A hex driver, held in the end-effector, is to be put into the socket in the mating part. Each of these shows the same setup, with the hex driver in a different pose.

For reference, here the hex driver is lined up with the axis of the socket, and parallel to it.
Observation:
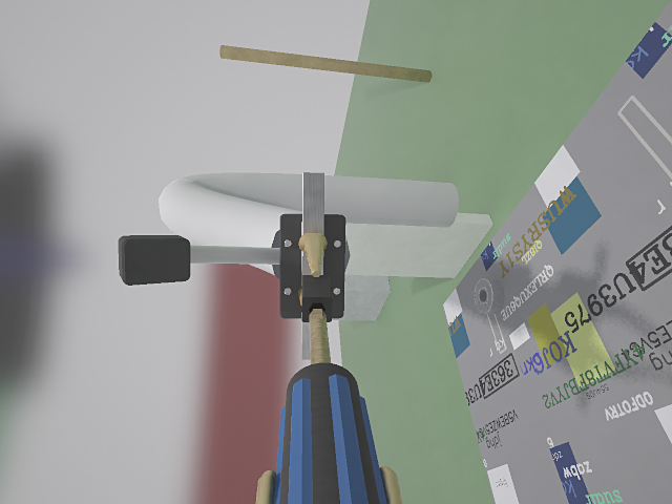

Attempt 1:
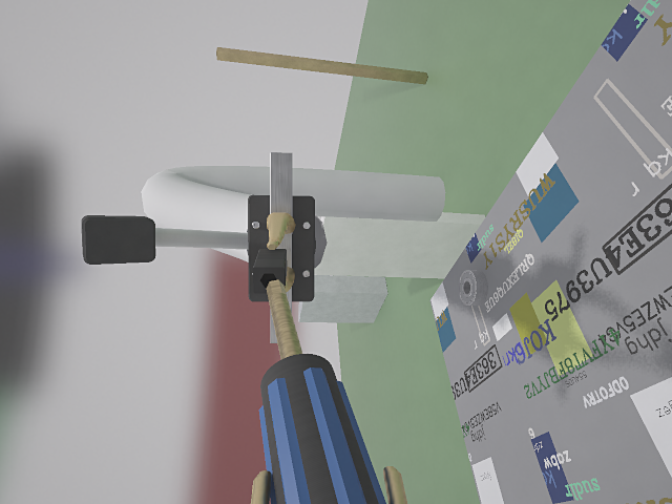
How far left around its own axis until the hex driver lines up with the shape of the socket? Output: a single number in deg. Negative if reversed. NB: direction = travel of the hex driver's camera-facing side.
-6
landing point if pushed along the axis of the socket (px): [276, 276]
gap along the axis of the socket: 1.06 cm

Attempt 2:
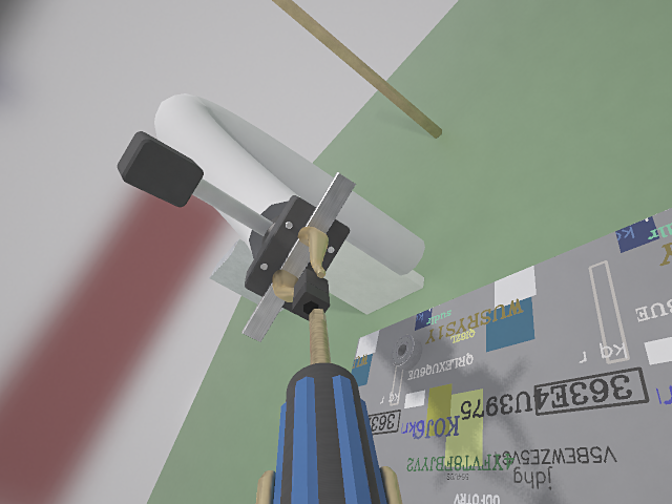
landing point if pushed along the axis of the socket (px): [317, 305]
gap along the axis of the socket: 0.87 cm

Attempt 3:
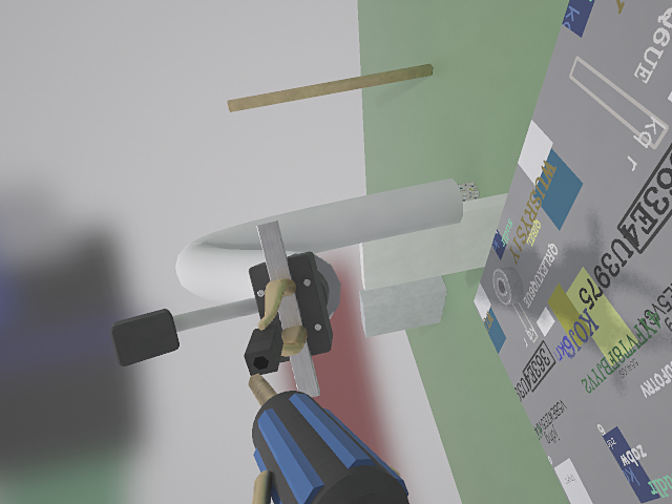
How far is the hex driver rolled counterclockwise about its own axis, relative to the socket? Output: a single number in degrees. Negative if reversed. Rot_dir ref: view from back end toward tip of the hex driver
-2
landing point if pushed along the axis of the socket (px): [262, 360]
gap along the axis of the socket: 1.66 cm

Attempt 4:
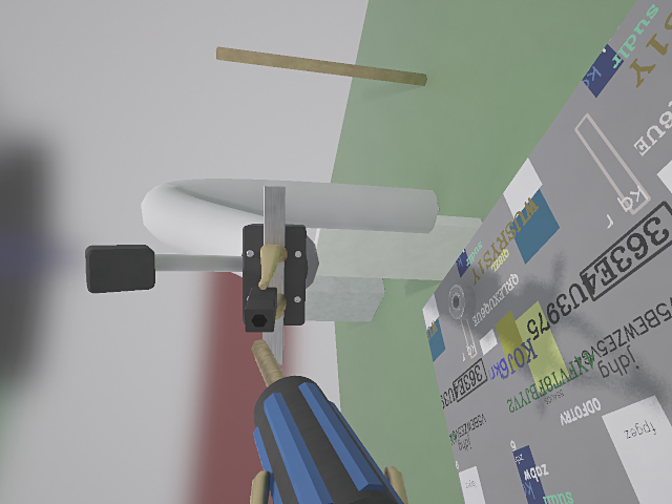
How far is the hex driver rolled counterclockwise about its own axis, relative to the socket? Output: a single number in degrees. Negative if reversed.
+2
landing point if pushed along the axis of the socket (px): [263, 323]
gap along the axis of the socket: 2.08 cm

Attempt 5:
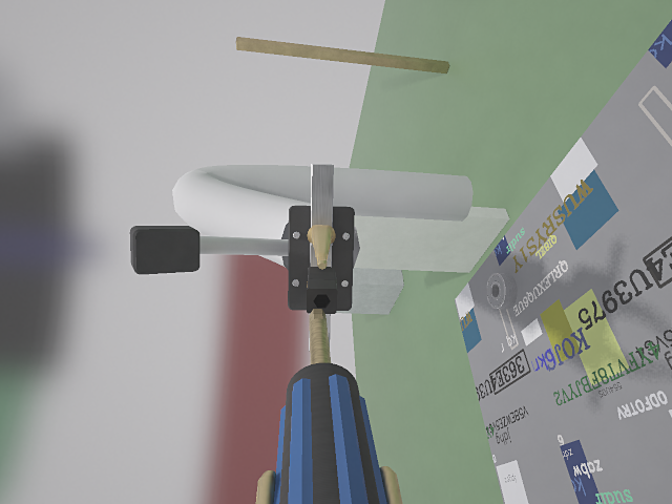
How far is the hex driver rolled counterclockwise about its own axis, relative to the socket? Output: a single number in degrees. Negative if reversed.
0
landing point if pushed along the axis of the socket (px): [317, 307]
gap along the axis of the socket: 0.66 cm

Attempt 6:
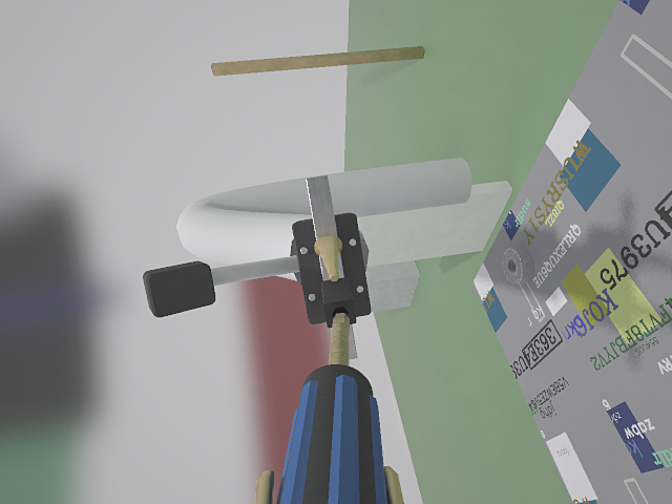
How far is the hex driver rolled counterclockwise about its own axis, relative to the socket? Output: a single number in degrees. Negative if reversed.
-2
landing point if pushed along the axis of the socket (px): [340, 313]
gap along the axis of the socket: 0.51 cm

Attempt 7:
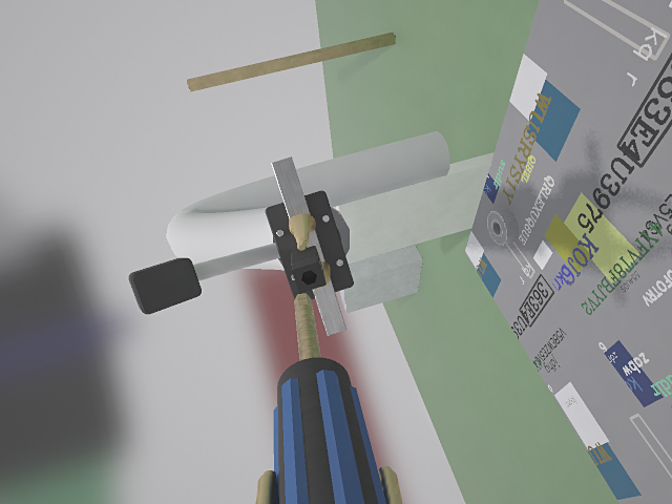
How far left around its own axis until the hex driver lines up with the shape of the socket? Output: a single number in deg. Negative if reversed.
+11
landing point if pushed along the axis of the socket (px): [301, 282]
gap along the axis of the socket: 1.96 cm
